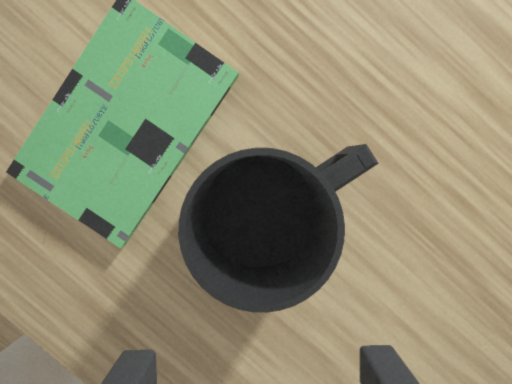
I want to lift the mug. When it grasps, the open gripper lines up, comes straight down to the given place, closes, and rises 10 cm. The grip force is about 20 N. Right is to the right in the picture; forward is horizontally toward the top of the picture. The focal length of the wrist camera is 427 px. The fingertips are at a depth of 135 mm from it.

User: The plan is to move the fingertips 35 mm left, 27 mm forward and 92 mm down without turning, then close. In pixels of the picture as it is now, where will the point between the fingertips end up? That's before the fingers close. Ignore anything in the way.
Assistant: (189, 232)

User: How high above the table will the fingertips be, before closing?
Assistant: 58 mm

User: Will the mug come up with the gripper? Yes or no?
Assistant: Yes
